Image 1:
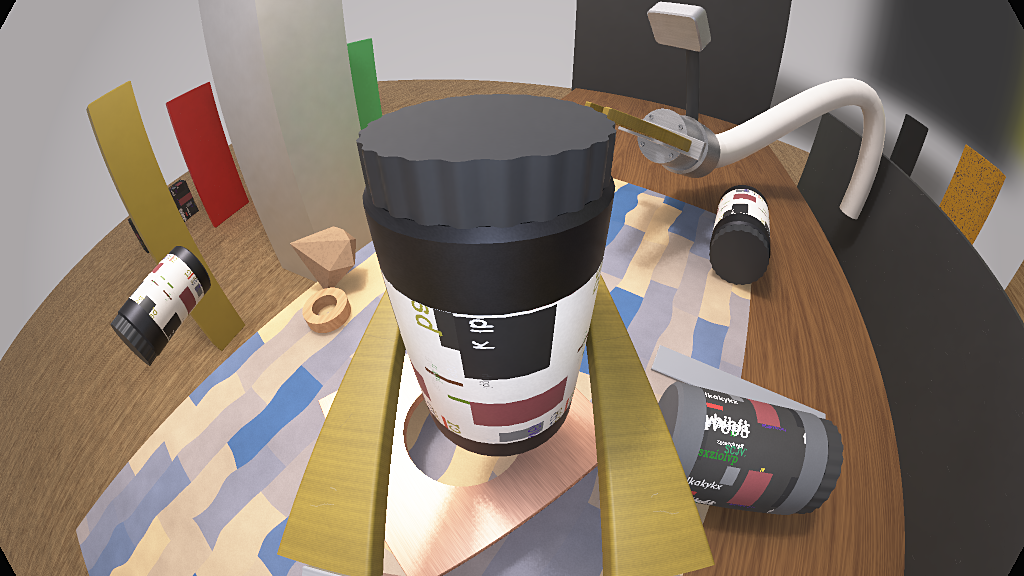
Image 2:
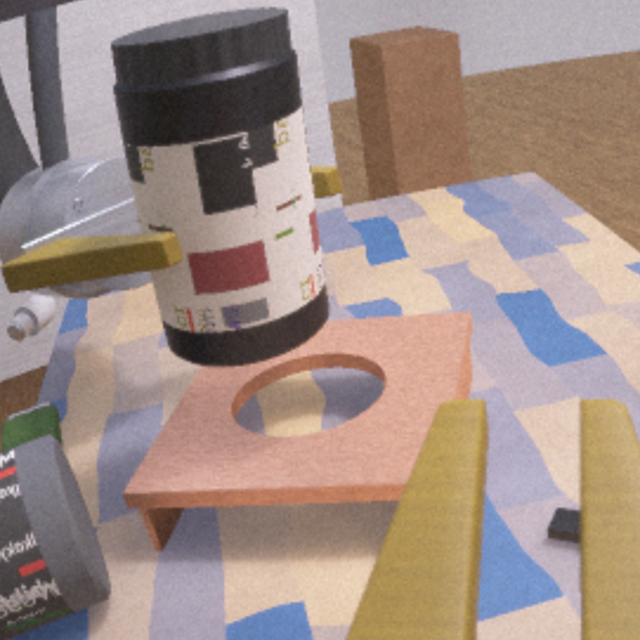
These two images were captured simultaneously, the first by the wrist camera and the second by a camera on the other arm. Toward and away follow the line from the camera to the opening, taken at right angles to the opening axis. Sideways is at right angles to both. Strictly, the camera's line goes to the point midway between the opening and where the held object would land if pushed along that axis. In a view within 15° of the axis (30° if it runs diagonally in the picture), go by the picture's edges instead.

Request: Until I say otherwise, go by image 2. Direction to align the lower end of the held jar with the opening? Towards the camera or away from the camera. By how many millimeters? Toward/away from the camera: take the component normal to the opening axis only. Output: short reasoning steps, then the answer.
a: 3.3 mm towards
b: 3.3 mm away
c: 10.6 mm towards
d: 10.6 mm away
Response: Image 2: lower end at (249, 327), opening at (308, 391)
Image 1: lower end at (499, 392), opening at (462, 428)
Let g be the gap along the axis, d the offset away from image 2's camera, and s the offset to the right in image 2
s ≈ -16.0 mm
In image 2 it looks 26.9 mm out along the axis: 0.88 g + 0.48 d + 0.01 s = 26.9
In image 1 it looks 10.4 mm out along the axis: 0.42 g - 0.59 d + 0.7 s = 10.4
Solving: g = 36.5 mm, d = -10.6 mm
Answer: d
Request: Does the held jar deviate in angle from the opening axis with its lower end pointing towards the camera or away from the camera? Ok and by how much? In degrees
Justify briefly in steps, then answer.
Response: If it were straight, the held jar would be seen about 66° from end-on
It's seen about 65° from end-on
Its top leans 66 - 65 = 1° towards the camera, so its lower end points away from the camera
Answer: away, 1°
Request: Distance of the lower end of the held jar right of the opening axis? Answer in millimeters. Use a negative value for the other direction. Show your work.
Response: Lower end at (249, 327), opening at (308, 391)
Gap along the axis ≈ 36.6 mm
Pushed straight in, it lands at (270, 415)
Its miss has a component of 41.8 px left
Scale that way ≈ 2.62 px/mm
Offset = 41.8 / 2.62 = 16.0 mm
Answer: -16.0
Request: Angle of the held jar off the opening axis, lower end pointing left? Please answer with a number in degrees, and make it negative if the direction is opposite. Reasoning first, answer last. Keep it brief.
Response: Lower end at (249, 327)
50 mm back along its center line: (223, 193)
If it were straight, that would be at (219, 193)
The difference has a component of 4.2 px right
At about 3.01 px/mm, that's 4.2 / 3.01 = 1.4 mm
Its top leans asin(1.4 / 50) = 2° that way, so its lower end points left
Answer: 2
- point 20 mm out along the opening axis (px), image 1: (457, 410)
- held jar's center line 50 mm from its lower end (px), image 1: (494, 305)
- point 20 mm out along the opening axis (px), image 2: (297, 345)
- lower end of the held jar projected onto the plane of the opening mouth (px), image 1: (501, 427)
